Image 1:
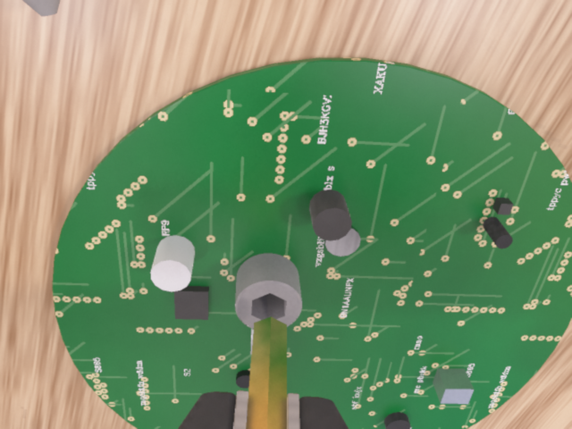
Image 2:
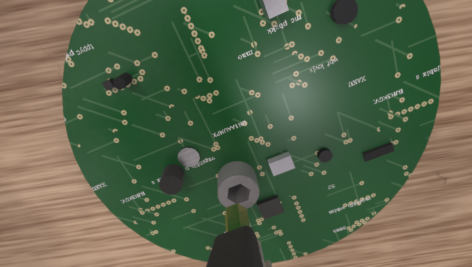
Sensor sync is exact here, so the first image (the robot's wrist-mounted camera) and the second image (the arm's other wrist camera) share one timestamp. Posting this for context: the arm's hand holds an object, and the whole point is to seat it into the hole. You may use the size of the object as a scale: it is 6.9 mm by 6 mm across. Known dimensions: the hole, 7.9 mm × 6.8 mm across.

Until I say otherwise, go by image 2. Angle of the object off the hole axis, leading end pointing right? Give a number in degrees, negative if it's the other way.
-0.9
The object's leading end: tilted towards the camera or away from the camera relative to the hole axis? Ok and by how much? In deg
3.1 deg towards
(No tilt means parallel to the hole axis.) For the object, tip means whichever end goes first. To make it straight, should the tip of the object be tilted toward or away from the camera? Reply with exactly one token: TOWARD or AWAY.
AWAY
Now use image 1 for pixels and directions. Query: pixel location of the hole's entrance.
(268, 308)
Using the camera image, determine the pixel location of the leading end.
(269, 329)
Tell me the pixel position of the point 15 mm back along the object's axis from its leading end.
(267, 395)
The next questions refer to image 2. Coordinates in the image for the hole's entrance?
(238, 194)
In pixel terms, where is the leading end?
(235, 211)
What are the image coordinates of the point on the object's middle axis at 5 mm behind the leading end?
(237, 224)
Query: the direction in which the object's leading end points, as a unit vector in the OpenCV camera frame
[-0.06, -0.44, 0.89]
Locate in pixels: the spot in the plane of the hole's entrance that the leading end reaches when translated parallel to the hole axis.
(234, 196)
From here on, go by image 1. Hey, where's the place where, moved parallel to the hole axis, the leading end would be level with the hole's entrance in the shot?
(268, 302)
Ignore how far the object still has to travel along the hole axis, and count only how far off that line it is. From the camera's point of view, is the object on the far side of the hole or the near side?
The near side
